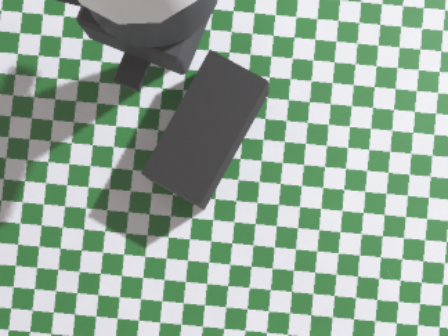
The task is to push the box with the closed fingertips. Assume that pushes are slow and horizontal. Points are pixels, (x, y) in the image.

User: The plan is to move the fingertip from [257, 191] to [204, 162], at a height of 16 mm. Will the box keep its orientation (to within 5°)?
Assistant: No
